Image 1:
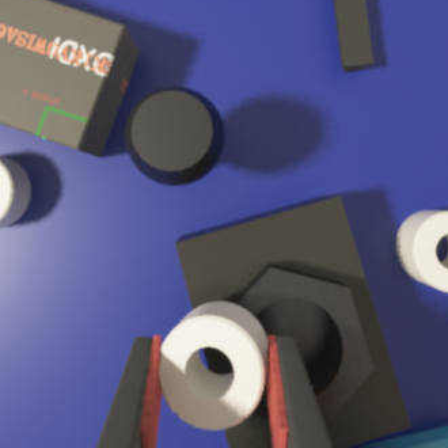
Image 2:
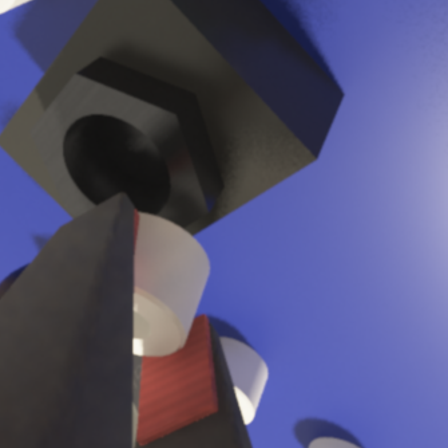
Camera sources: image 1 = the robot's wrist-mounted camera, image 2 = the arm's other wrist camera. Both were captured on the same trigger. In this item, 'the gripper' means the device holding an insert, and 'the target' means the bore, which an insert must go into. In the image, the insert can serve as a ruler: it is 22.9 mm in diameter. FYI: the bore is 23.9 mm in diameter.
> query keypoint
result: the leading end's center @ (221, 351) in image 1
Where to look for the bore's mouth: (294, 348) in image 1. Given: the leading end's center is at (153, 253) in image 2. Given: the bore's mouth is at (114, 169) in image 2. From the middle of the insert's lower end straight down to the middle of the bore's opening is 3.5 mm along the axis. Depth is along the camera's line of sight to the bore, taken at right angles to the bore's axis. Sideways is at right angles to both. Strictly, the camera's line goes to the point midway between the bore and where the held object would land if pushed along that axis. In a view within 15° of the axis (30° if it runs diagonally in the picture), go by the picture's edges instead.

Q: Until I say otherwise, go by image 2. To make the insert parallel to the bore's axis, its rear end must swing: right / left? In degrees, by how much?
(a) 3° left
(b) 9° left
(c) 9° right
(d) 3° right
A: b

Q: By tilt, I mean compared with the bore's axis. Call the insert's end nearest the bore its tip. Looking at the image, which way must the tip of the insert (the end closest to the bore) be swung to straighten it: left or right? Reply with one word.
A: right

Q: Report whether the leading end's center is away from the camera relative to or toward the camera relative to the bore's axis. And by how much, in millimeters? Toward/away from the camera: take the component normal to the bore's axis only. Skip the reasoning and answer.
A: Away, 7.8 mm

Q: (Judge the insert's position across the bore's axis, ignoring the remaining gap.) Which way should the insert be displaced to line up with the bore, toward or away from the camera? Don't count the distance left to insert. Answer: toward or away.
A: toward

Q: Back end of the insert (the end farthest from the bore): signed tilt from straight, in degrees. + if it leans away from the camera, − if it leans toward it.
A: 4°

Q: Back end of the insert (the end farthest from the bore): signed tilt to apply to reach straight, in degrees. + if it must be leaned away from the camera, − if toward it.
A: -4°

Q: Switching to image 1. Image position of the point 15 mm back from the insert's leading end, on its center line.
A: (209, 372)

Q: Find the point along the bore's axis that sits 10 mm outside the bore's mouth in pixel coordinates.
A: (300, 360)

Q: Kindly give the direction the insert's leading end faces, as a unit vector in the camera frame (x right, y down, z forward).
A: [0.17, 0.13, 0.98]

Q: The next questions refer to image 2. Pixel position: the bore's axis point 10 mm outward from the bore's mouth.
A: (86, 199)

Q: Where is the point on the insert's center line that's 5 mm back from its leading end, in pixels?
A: (144, 274)

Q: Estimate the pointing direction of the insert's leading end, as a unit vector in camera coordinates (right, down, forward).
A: [0.33, -0.64, 0.69]

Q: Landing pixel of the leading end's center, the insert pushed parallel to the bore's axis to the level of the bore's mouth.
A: (161, 242)

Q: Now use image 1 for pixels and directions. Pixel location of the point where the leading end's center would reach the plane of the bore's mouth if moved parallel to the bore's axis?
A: (220, 347)
